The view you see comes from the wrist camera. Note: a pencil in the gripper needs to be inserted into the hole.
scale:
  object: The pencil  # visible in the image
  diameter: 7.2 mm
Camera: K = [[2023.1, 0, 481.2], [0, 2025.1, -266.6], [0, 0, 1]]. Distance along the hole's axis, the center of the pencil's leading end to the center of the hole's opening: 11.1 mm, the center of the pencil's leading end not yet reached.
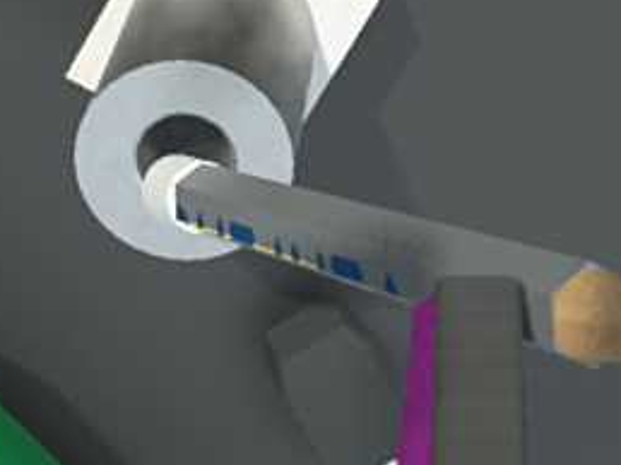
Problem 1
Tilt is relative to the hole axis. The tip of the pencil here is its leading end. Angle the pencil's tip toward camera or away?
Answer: toward

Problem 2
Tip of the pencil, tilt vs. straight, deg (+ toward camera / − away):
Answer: -28°

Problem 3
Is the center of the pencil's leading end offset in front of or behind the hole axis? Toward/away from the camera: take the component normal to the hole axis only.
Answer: In front

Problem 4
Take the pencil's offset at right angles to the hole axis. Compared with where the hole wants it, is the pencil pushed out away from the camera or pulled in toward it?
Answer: Pulled in

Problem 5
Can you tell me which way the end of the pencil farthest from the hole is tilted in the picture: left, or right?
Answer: Right

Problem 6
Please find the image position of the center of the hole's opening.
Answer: [184, 161]

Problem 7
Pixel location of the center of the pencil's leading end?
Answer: [172, 188]

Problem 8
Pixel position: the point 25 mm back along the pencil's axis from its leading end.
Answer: [253, 212]

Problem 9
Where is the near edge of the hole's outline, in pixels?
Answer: [197, 118]

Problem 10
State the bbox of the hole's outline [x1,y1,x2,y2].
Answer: [135, 116, 232, 205]

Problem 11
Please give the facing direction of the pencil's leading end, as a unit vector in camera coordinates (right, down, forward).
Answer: [-0.45, 0.11, 0.89]

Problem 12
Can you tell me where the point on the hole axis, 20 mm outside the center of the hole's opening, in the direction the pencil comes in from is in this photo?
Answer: [156, 250]

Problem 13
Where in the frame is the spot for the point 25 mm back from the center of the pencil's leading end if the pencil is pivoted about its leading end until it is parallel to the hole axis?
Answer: [133, 312]

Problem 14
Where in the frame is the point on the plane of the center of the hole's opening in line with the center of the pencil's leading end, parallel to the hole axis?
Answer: [186, 141]
